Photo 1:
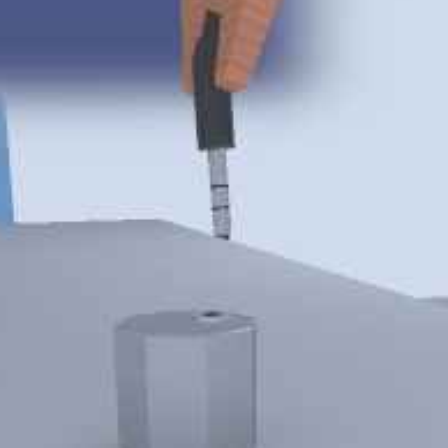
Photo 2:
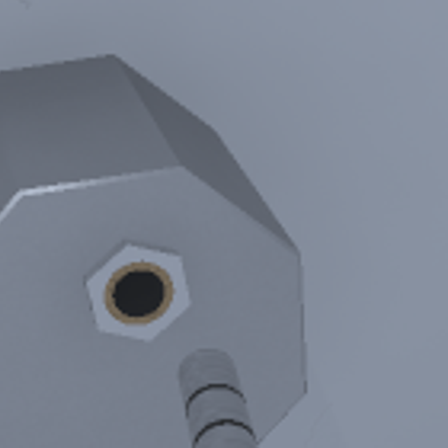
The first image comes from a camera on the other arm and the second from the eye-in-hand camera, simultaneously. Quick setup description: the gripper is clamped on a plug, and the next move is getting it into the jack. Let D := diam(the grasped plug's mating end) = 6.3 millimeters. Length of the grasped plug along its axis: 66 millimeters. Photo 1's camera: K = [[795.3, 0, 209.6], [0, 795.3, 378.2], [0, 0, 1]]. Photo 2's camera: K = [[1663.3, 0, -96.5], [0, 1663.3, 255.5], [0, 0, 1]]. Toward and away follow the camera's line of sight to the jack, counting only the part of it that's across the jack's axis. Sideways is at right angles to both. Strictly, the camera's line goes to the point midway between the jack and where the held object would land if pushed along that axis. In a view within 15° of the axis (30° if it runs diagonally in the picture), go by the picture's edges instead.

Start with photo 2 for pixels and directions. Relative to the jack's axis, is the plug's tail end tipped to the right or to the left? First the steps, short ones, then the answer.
Tip at x=206, y=369
10 mm back along its center line: x=217, y=415
If it were straight, that would be at x=228, y=414
The difference has a component of 10.1 px to the left
At about 9.68 px/mm, that's 10.1 / 9.68 = 1.0 mm
Its tail end leans asin(1.0 / 10) = 6° that way, so its tip points to the right
Answer: Left

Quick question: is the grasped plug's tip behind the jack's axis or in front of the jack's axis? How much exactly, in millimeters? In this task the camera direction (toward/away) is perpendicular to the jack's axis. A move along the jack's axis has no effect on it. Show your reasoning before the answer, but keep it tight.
Photo 2: tip at x=206, y=369, jack at x=138, y=293
Photo 1: tip at x=222, y=235, jack at x=211, y=314
Let g be the gap along the axis, d the offset away from photo 2's camera, and s the offset to the right in photo 2
s ≈ 3.3 mm
In photo 2 it looks 10.6 mm out along the axis: 0.47 g + 0.88 d - 0.01 s = 10.6
In photo 1 it looks 27.9 mm out along the axis: 0.98 g - 0.15 d - 0.1 s = 27.9
Solving: g = 28.3 mm, d = -3.1 mm
Answer: 3.1 mm in front
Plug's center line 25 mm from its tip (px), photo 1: x=217, y=163
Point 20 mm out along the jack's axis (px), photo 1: x=211, y=259
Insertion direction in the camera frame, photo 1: [0.02, 0.97, 0.26]
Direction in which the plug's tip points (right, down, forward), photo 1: [0.08, 0.98, 0.16]
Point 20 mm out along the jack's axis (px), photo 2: x=172, y=367
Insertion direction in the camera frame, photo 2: [-0.06, -0.41, 0.91]
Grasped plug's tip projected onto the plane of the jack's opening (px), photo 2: x=154, y=264
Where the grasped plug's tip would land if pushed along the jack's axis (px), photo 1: x=223, y=313

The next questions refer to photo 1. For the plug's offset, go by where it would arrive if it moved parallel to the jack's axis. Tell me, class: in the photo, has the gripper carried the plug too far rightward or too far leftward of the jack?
It has carried it too far rightward.

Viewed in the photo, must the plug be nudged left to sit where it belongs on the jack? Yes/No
Yes

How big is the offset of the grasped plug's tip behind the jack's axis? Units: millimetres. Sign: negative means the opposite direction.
0.6
